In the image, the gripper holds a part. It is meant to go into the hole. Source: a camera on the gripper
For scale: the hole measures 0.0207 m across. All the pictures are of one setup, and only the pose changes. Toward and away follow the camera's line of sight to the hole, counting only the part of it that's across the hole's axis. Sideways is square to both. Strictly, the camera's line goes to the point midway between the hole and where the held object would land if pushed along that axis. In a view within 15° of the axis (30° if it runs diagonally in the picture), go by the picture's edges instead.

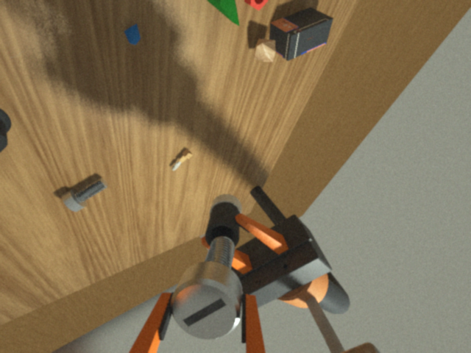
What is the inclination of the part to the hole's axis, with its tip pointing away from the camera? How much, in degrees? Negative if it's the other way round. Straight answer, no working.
8
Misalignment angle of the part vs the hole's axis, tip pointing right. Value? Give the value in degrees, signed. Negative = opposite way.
5
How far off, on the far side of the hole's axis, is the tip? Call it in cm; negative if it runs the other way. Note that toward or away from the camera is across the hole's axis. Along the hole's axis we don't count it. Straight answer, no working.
0.46
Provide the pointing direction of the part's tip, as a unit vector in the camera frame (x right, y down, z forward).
[0.09, -0.21, 0.97]
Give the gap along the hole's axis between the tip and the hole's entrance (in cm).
0.60 cm

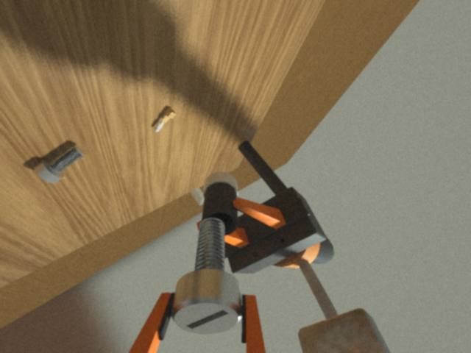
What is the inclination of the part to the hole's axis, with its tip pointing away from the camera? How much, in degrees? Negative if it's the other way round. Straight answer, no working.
0
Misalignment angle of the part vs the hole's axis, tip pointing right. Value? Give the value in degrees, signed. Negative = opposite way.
0
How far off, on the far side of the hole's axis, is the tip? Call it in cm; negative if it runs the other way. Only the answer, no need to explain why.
0.20
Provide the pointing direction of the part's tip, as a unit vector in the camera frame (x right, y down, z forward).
[-0.04, -0.56, 0.83]
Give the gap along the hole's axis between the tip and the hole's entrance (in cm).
0.02 cm

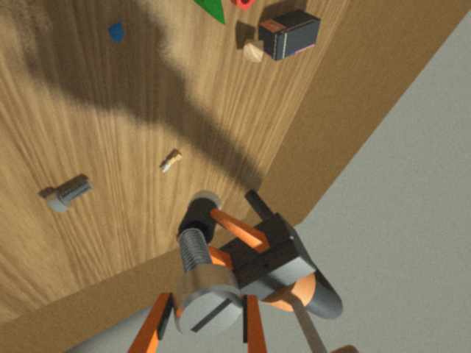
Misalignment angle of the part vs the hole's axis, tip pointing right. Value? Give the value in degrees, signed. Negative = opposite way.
-21
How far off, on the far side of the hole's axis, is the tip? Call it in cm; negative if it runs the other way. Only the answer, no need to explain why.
0.35
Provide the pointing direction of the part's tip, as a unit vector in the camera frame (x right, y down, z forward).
[-0.33, -0.37, 0.87]
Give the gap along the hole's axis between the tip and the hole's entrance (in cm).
0.35 cm

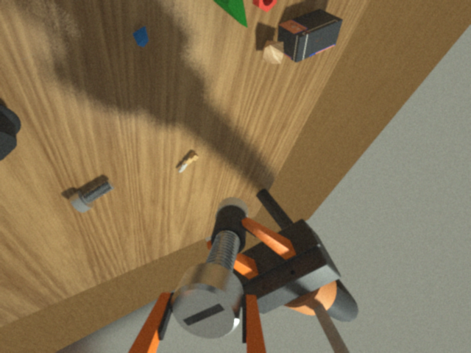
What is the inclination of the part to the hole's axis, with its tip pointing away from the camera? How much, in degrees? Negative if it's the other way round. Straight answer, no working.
0
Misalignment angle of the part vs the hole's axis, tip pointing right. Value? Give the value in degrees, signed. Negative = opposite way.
6
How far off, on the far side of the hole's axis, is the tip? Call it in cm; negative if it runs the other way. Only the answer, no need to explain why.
-0.20
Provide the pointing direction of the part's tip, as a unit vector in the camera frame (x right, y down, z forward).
[0.16, -0.32, 0.93]
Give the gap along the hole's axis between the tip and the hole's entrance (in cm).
0.11 cm
